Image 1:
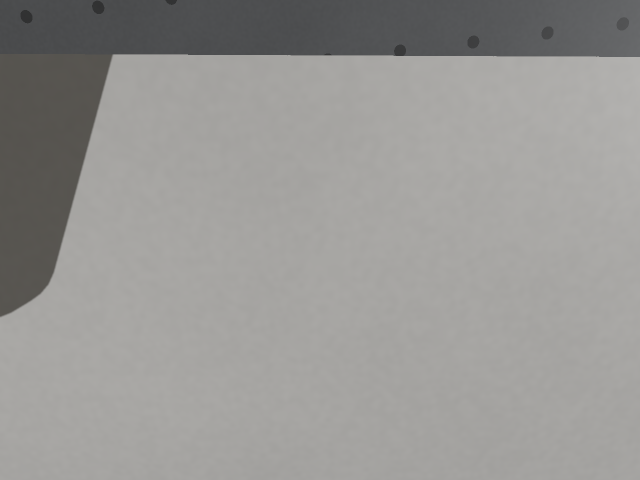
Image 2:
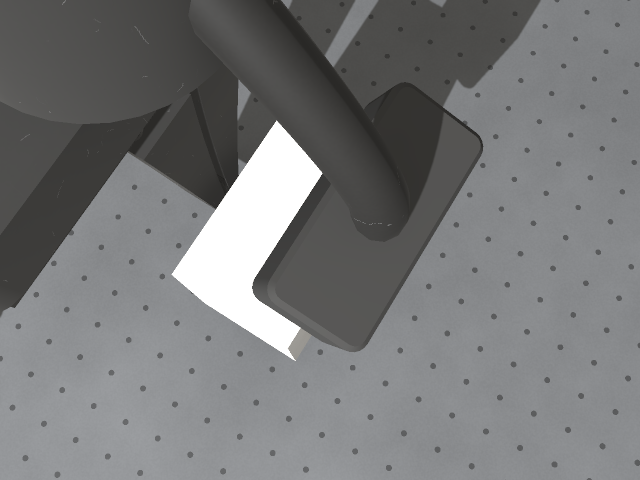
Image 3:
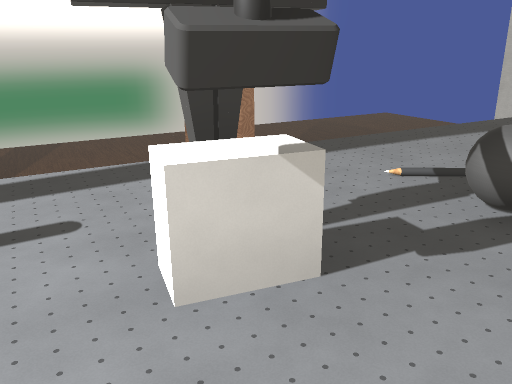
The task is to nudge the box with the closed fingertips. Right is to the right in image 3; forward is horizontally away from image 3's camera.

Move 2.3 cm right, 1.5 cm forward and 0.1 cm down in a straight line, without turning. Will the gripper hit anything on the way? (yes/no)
no
